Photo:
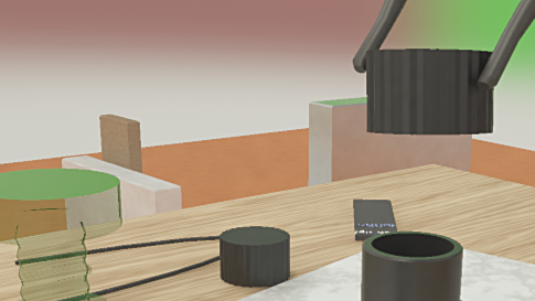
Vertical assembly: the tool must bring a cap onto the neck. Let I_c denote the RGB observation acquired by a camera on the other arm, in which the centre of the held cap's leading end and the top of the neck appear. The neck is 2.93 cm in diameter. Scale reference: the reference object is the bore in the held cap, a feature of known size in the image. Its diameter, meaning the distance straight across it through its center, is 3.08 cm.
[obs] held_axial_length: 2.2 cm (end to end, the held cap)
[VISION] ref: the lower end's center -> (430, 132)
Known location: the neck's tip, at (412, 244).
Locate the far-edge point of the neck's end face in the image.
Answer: (413, 231)
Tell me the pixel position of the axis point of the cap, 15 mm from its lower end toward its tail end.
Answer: (430, 76)
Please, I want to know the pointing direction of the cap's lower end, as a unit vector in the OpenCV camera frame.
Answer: [-0.01, 0.98, 0.17]
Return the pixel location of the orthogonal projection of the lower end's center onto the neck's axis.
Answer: (417, 130)
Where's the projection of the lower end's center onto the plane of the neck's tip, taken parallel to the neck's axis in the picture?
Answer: (424, 246)
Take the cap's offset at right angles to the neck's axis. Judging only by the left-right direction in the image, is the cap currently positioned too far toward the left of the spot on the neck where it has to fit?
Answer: No
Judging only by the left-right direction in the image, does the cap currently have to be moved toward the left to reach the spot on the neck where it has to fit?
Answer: Yes
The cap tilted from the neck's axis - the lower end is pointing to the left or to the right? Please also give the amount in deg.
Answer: 2° right
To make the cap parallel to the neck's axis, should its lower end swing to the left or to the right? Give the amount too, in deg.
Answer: 2° left
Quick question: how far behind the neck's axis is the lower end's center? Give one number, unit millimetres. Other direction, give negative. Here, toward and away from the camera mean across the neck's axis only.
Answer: -1.0
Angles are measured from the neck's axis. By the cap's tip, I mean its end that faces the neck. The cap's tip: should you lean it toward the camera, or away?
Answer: away
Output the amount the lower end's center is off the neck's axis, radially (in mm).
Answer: 3.6
